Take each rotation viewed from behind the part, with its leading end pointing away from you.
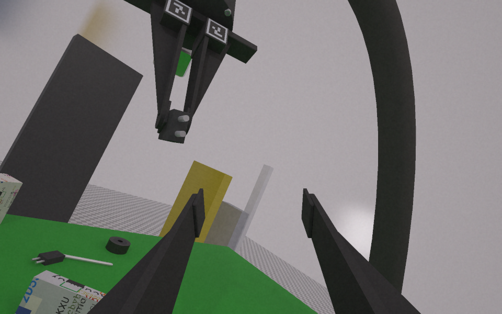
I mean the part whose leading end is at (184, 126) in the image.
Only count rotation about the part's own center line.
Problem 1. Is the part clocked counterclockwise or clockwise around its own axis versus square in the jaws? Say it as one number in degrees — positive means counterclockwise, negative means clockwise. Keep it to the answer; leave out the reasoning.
-4
